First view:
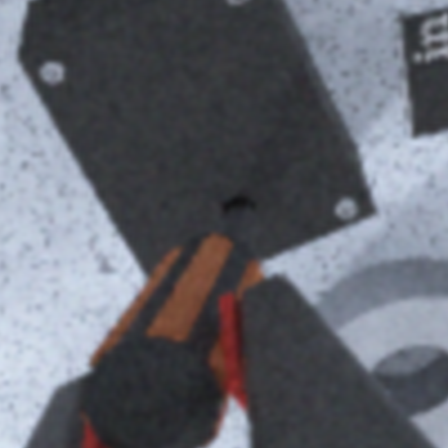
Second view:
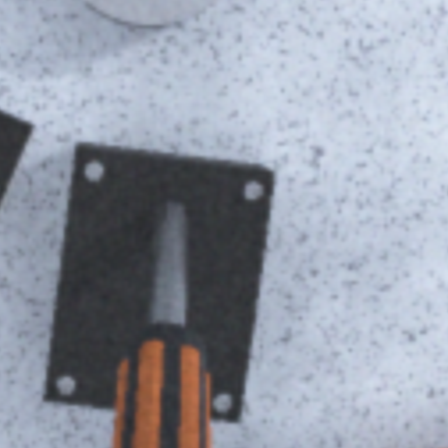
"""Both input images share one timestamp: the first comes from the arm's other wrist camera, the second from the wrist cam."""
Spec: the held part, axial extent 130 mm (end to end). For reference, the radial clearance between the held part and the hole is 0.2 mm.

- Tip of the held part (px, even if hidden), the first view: (243, 221)
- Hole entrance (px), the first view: (238, 210)
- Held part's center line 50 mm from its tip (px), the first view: (219, 270)
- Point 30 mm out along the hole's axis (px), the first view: (250, 291)
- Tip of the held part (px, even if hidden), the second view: (171, 212)
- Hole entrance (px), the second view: (170, 218)
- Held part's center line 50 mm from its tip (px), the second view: (166, 333)
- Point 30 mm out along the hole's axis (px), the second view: (177, 234)
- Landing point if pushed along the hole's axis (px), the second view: (170, 211)
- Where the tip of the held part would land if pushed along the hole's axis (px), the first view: (242, 216)

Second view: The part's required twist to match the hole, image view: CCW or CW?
CCW

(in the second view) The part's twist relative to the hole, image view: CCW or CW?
CW

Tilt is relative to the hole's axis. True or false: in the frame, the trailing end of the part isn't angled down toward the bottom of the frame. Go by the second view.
False

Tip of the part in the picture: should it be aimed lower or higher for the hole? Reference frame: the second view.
lower

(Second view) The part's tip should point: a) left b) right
a

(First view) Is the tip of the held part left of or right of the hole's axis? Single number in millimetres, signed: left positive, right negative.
-0.6
